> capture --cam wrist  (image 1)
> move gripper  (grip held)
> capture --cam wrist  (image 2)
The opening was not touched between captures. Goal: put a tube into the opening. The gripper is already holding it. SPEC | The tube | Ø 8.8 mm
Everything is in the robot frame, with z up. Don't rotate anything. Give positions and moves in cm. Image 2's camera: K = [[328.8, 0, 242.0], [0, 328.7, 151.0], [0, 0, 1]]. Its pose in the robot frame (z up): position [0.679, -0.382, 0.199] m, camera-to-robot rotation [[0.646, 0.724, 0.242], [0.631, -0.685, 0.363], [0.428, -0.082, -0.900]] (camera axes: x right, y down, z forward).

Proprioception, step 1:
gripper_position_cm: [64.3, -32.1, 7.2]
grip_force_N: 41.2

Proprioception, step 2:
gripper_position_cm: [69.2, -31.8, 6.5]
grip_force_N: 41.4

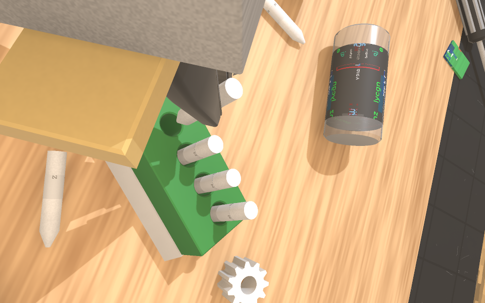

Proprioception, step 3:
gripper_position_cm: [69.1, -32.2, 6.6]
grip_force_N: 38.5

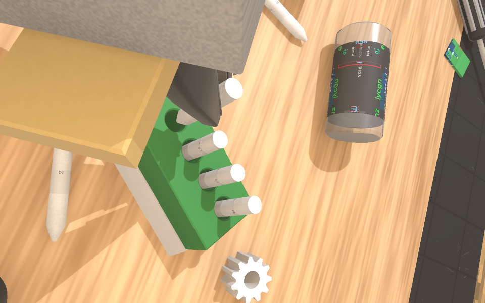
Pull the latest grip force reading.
38.5 N

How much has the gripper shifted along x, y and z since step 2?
[-0.1, -0.4, 0.1]

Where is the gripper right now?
[69.1, -32.2, 6.6]

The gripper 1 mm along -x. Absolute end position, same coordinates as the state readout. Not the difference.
[69.0, -32.2, 6.6]
